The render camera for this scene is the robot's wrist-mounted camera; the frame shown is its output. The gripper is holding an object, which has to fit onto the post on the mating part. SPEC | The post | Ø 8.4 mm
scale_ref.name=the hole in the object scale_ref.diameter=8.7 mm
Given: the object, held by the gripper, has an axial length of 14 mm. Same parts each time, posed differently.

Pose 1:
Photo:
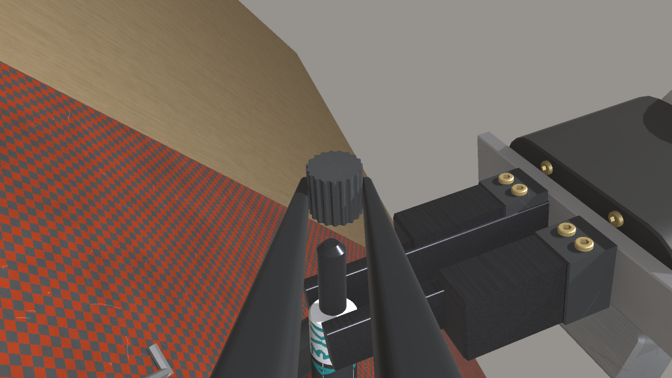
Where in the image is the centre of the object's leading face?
(336, 209)

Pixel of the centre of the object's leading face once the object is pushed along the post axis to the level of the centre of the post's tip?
(337, 255)

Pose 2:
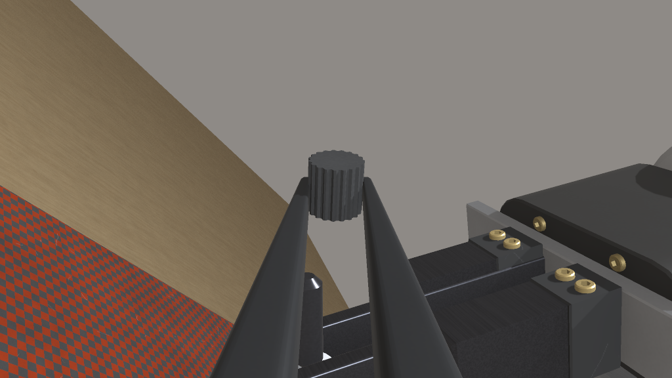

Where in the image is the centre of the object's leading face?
(334, 209)

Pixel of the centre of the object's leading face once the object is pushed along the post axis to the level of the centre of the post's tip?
(334, 265)

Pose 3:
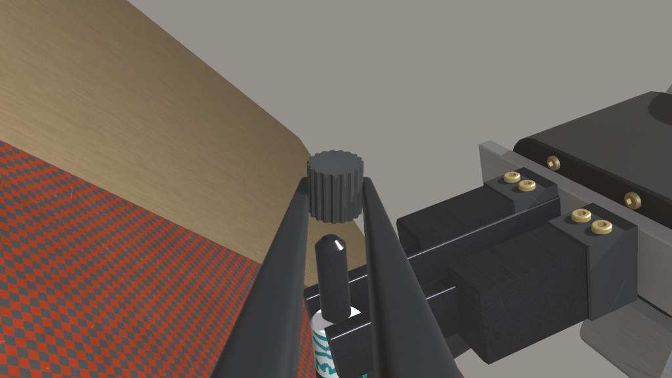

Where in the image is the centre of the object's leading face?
(335, 209)

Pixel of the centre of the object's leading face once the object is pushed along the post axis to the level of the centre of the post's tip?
(337, 235)

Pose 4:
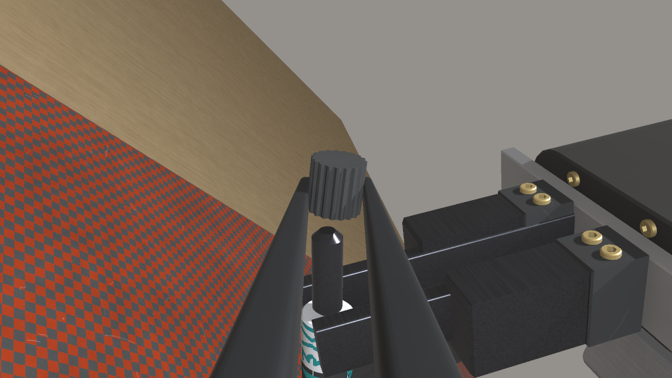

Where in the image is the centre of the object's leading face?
(333, 209)

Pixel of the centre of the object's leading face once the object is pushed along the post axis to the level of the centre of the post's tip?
(333, 226)

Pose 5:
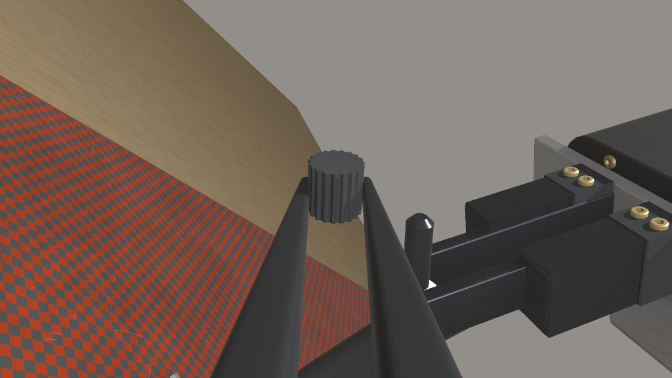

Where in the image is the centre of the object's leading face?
(334, 209)

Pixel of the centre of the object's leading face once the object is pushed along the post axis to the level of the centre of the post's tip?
(334, 249)

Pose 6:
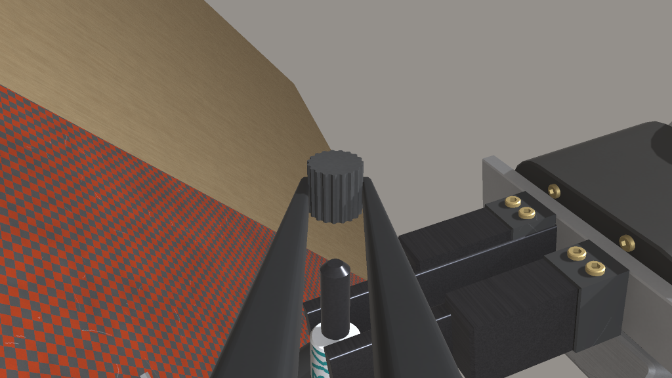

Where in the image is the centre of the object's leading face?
(335, 209)

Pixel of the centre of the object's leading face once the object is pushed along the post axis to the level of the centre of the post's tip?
(335, 263)

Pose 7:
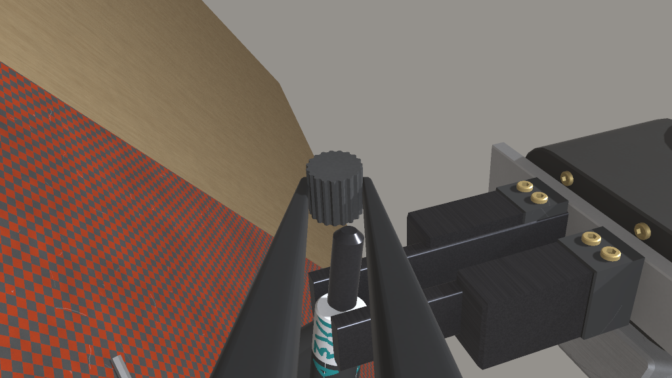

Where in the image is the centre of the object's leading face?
(336, 209)

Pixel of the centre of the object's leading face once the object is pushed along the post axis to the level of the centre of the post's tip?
(334, 227)

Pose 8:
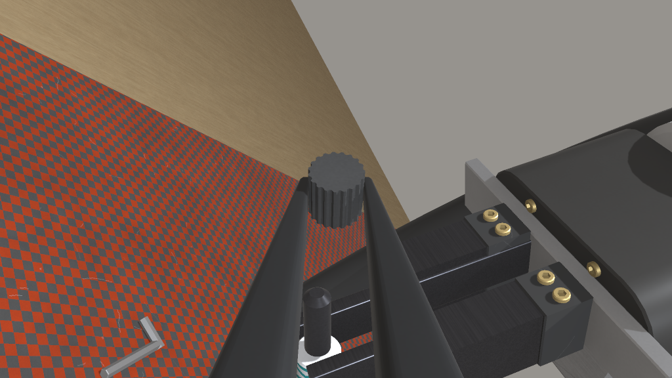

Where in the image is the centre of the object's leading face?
(335, 208)

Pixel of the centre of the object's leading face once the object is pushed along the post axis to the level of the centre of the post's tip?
(334, 289)
